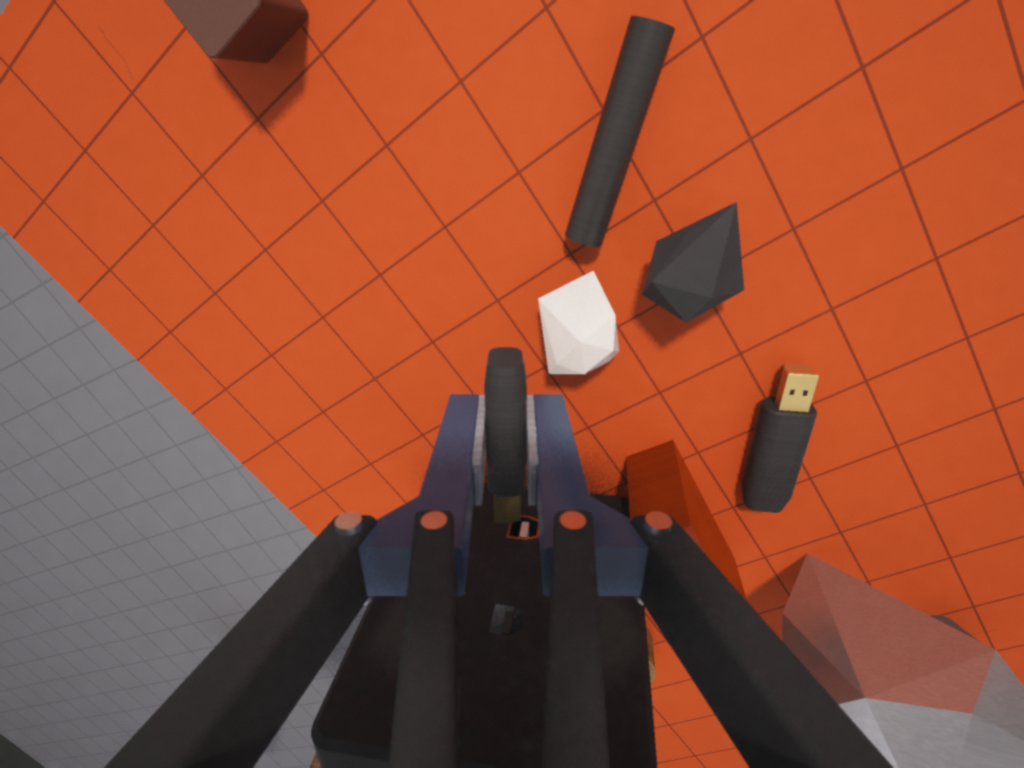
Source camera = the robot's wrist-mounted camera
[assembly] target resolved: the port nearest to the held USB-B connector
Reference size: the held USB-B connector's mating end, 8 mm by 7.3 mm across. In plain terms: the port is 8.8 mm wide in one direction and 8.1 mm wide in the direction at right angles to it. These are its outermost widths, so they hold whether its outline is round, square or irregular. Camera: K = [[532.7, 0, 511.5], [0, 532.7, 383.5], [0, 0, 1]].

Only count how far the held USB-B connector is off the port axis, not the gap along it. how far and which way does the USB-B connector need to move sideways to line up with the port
5.0 mm right

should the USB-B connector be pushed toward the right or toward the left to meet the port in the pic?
toward the right

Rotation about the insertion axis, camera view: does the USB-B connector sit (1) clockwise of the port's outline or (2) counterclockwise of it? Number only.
2

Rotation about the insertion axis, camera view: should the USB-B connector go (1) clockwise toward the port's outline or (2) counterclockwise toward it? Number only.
1

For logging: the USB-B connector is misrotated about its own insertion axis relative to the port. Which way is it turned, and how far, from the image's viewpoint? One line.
counterclockwise 9 degrees

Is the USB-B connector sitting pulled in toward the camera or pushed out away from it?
Pulled in toward the camera, 6.3 mm.
